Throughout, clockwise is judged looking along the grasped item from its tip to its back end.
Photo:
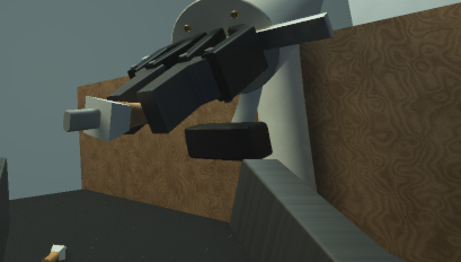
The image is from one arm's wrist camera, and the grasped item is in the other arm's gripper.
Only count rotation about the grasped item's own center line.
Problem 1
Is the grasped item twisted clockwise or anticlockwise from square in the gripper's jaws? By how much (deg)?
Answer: 15.2° clockwise

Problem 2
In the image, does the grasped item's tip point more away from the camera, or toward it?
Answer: toward

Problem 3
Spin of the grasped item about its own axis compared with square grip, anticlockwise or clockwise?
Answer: clockwise
